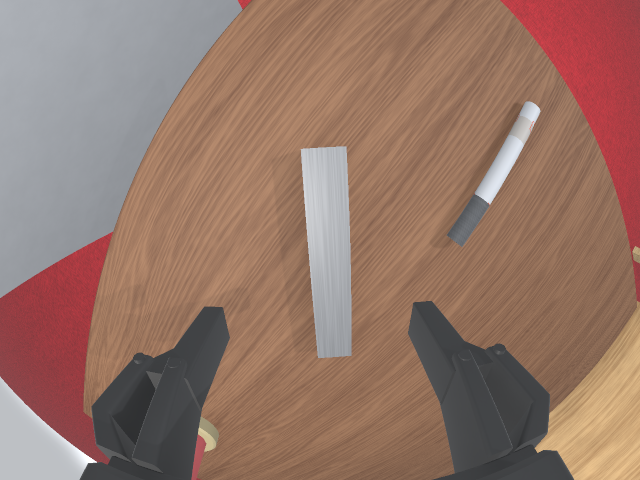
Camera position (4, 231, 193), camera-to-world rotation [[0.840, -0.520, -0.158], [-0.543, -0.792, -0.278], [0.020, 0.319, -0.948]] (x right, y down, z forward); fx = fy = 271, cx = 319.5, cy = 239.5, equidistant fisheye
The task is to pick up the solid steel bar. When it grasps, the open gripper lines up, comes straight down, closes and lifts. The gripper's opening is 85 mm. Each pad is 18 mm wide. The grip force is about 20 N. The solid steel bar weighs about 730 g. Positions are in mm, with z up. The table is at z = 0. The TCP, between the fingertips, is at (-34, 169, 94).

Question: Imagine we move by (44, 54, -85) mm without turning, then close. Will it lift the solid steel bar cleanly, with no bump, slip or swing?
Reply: No.

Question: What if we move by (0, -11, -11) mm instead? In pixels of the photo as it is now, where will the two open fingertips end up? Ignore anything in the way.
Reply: (246, 326) and (412, 321)

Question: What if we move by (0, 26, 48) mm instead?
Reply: (132, 349) and (425, 355)

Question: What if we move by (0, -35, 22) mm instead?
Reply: (267, 403) and (448, 389)

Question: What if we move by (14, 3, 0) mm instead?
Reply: (245, 306) and (434, 299)

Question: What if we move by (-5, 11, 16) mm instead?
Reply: (192, 330) and (401, 329)

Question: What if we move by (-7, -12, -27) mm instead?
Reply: (243, 316) and (393, 312)

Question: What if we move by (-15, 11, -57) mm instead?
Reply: (224, 269) and (355, 267)

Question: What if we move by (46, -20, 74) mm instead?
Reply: (355, 479) and (596, 395)
